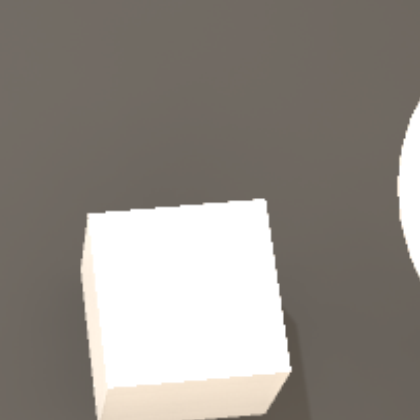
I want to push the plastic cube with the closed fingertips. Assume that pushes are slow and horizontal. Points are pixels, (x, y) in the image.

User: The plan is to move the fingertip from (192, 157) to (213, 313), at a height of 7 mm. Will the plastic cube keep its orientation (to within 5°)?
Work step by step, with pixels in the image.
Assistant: In the image, it goes mostly down.
The center of mass is at (179, 317). Projected to the push's height, it's at (174, 330).
The push's line passes right of the center of mass.
Pushing down, right of the center of mass, turns it clockwise.
Answer: No.
